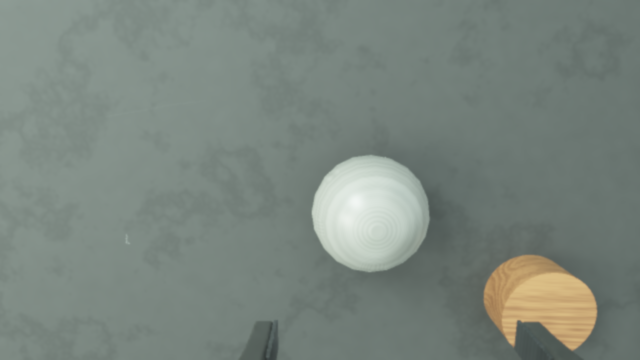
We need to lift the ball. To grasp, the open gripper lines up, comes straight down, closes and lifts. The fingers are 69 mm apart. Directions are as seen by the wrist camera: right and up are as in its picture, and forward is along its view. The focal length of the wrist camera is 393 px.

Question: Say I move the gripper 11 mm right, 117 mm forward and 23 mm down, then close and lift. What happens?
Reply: The fingers miss it, and close on air.
